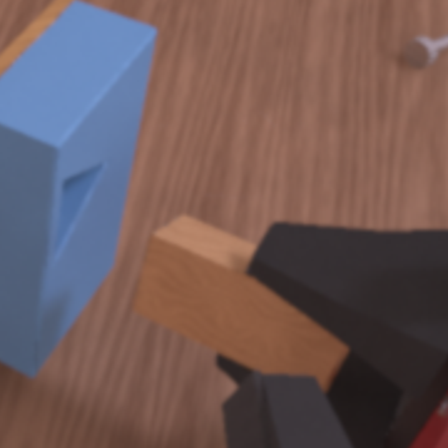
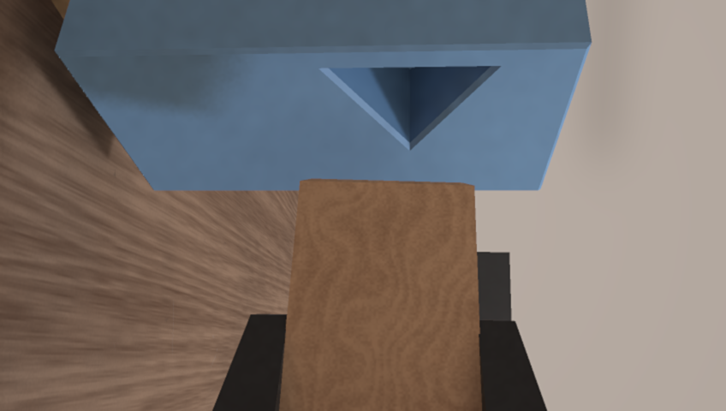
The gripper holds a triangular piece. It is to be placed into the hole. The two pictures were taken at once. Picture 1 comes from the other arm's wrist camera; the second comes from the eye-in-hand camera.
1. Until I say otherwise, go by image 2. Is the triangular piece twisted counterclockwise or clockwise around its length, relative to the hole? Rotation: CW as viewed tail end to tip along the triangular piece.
clockwise
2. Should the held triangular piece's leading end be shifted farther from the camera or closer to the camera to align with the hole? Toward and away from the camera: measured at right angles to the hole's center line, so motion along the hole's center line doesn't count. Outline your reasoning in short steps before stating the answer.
Image 2: tip at (386, 200), hole at (409, 98)
Image 1: tip at (153, 251), hole at (76, 202)
Let g be the gap along the axis, d the offset away from image 2's camera, and s the offset to the right in image 2
s ≈ -4.4 mm
In image 2 it looks 19.8 mm out along the axis: 0.81 g + 0.59 d + 0.01 s = 19.8
In image 1 it looks 3.8 mm across the axis (down is positive): -0.73 d - 0.68 s = 3.8
Solving: g = 25.3 mm, d = -1.1 mm
Answer: farther
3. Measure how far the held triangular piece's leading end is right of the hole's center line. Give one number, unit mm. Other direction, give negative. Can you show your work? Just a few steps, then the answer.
Tip at (386, 200), hole at (409, 98)
Gap along the axis ≈ 25.3 mm
Pushed straight in, it lands at (388, 95)
Its miss has a component of 20.7 px left
Scale that way ≈ 4.67 px/mm
Offset = 20.7 / 4.67 = 4.4 mm
Answer: -4.4
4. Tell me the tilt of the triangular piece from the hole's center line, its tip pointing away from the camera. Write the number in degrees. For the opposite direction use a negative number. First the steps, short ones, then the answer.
Tip at (386, 200)
30 mm back along its center line: (381, 350)
If it were straight, that would be at (383, 350)
The difference has a component of 0.4 px farther from the camera
At about 1.51 px/mm, that's 0.4 / 1.51 = 0.3 mm
Its tail end leans asin(0.3 / 30) = 1° that way, so its tip points closer to the camera
Answer: -1
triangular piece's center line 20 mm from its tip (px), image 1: (221, 282)
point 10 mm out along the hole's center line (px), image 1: (107, 216)
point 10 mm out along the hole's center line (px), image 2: (409, 137)
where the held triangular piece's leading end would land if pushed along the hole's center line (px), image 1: (73, 215)
